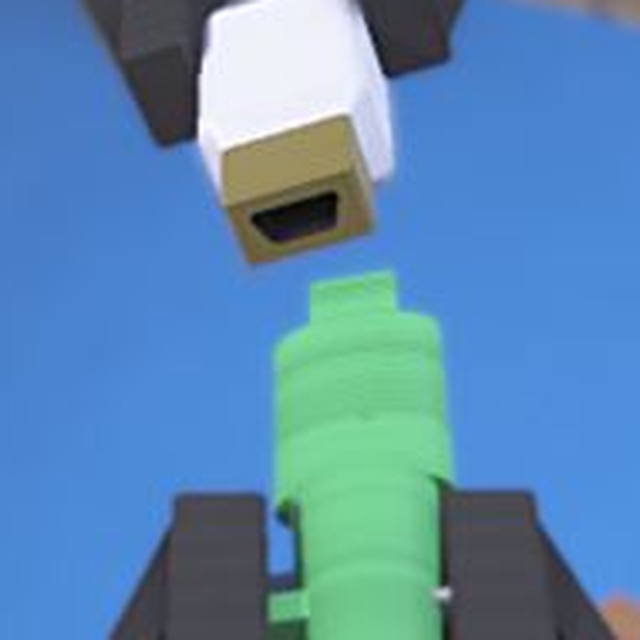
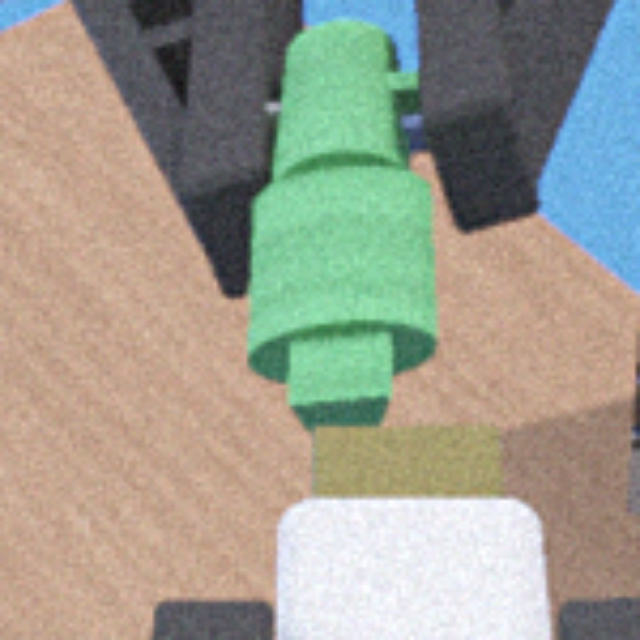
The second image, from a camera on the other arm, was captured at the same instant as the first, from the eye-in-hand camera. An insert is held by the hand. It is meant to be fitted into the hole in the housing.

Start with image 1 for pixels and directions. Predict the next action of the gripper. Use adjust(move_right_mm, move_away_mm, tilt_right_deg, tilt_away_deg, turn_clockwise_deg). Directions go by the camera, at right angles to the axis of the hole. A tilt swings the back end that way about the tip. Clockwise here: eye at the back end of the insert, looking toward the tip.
adjust(-3.3, -0.9, 1, 0, -7)
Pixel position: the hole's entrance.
(298, 219)
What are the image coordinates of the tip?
(354, 290)
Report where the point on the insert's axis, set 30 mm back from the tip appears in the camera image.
(369, 623)
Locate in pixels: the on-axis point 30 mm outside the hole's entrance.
(307, 528)
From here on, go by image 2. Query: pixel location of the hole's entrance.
(404, 468)
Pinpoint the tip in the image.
(342, 415)
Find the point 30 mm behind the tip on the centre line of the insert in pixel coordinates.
(342, 111)
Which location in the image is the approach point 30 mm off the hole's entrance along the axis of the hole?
(391, 147)
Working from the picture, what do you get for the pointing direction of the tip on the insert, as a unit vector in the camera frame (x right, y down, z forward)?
[-0.01, 0.71, -0.70]
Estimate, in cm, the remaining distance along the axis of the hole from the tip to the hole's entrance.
0.68 cm
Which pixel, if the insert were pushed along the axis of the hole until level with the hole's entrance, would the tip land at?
(343, 498)
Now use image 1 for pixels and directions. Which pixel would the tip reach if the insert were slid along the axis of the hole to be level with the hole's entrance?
(350, 229)
